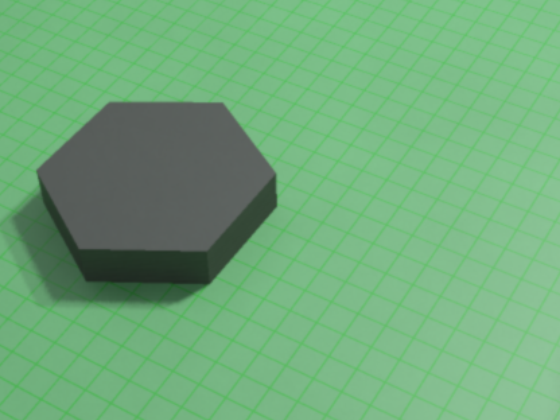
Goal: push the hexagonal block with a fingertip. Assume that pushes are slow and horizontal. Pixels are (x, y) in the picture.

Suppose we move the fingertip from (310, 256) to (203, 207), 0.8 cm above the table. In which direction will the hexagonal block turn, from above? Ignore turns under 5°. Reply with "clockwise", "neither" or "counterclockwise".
neither
